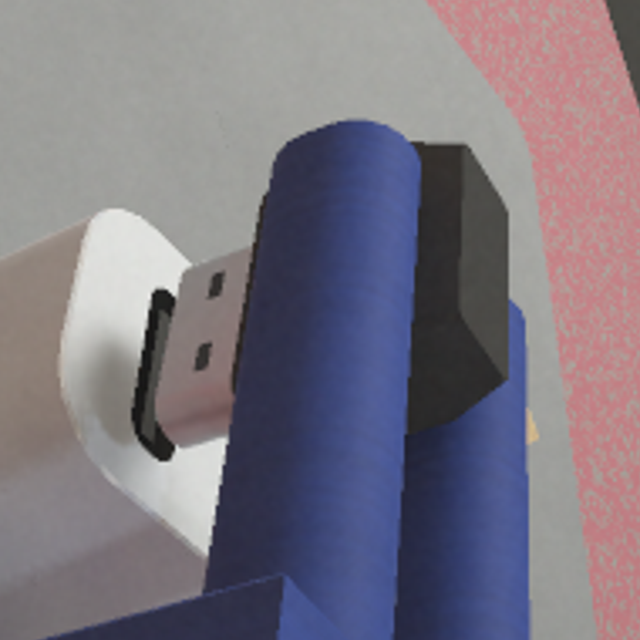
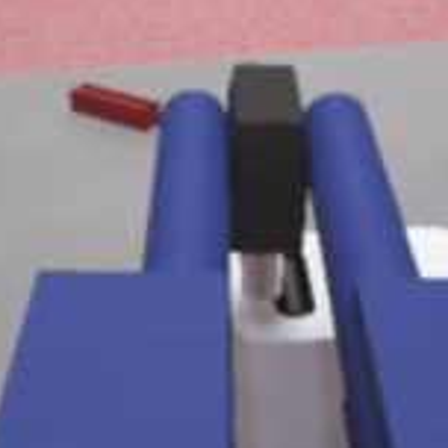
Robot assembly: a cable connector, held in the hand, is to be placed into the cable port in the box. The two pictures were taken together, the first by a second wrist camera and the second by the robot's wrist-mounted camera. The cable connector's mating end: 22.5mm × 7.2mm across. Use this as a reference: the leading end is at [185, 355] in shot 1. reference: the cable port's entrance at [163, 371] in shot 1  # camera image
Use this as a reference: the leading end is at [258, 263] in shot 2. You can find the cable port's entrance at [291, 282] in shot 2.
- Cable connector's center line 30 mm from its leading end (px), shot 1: [445, 270]
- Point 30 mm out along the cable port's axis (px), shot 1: [395, 275]
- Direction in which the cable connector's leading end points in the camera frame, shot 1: [-0.91, 0.31, 0.28]
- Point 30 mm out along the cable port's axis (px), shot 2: [289, 140]
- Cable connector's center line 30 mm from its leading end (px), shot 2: [266, 114]
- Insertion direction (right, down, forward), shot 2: [0.04, 0.93, 0.37]
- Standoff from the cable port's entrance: 9 mm
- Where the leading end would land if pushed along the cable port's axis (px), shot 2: [259, 303]
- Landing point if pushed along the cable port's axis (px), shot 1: [118, 383]
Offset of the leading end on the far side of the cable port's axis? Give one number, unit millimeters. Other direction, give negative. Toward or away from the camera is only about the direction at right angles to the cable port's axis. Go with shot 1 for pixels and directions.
-9
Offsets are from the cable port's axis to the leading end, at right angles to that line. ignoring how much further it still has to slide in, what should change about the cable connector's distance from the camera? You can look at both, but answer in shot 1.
make it farther
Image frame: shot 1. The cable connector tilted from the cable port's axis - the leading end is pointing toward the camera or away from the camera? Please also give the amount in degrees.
Toward, 1°
